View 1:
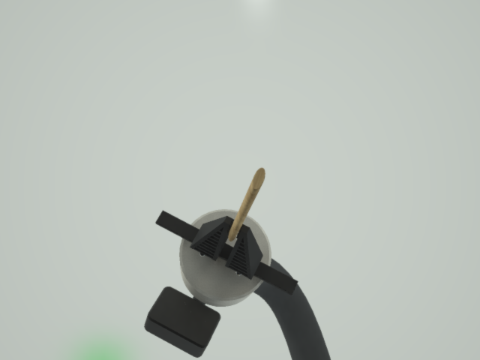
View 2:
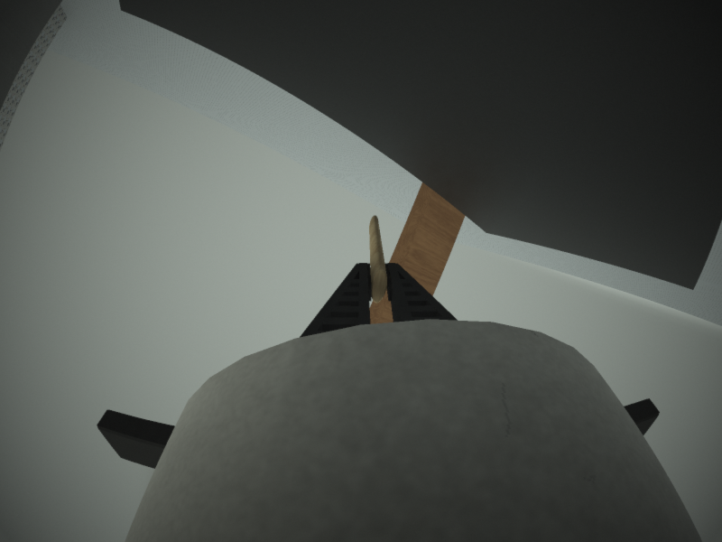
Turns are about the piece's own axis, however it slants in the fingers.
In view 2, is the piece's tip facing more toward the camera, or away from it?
Away
